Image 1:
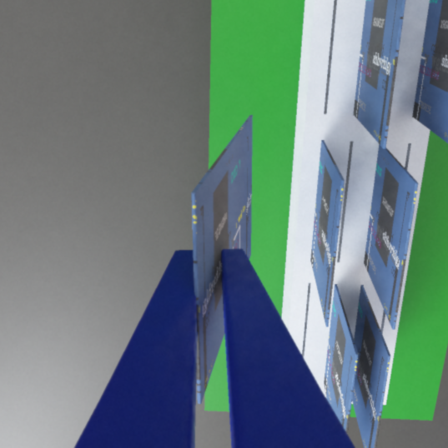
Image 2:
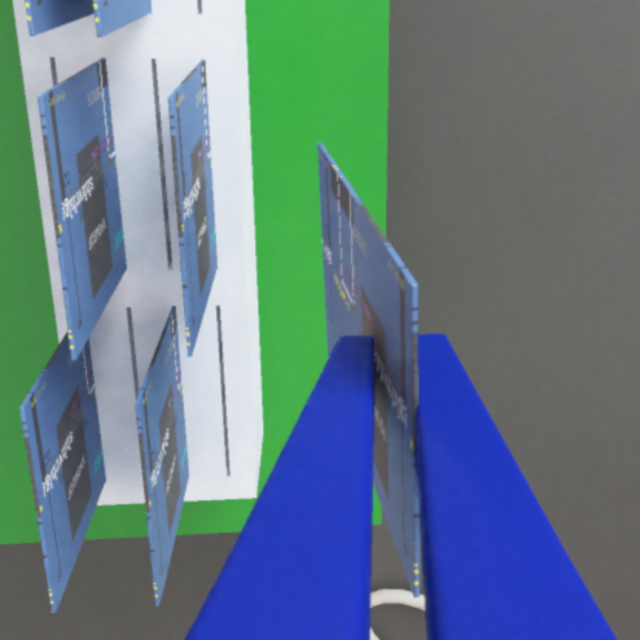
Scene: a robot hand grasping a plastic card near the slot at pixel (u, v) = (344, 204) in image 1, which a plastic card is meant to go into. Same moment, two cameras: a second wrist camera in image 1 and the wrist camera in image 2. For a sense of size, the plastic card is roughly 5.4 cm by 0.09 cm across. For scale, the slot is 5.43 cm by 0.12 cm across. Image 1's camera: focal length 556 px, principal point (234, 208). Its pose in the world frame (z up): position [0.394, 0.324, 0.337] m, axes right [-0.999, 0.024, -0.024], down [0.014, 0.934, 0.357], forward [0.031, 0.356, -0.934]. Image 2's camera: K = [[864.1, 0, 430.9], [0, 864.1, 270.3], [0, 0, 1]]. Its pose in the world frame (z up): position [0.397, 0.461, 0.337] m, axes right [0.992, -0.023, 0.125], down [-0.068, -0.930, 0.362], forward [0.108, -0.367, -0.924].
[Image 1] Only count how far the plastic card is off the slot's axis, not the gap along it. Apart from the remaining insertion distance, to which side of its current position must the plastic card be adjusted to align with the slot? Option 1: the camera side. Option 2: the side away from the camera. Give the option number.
2
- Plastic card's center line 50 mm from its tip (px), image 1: (225, 242)
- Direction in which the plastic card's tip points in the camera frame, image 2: [-0.27, -0.36, 0.89]
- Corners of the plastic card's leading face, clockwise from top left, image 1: (250, 118), (252, 118), (251, 251), (248, 251)
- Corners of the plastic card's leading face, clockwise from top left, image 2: (317, 148), (321, 147), (331, 351), (327, 351)
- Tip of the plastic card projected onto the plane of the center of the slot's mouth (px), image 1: (250, 168)
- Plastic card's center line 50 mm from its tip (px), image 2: (367, 347)
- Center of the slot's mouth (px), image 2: (162, 168)
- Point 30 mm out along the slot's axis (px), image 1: (357, 233)
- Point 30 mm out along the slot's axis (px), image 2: (140, 203)
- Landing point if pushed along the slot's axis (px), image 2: (323, 221)

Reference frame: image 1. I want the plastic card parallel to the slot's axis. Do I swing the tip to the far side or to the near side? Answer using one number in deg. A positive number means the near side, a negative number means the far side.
+3

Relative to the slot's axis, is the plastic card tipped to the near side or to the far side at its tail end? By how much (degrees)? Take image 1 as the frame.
Near side, 3 degrees
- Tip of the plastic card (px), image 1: (250, 187)

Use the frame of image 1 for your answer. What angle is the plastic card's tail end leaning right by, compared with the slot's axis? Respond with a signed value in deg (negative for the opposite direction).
-8

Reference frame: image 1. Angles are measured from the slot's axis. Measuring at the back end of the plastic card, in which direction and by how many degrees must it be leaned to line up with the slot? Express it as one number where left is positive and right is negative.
-8°

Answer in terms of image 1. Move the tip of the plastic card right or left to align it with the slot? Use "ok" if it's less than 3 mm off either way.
Right

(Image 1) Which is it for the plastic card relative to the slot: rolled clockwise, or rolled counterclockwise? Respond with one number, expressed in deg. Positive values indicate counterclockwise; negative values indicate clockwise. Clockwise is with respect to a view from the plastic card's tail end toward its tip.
+2

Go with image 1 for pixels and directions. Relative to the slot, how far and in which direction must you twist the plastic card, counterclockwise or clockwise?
Twist it 2° clockwise.
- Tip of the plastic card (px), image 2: (324, 254)

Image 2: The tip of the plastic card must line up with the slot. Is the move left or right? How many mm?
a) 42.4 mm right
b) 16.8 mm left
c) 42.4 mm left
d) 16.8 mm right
c
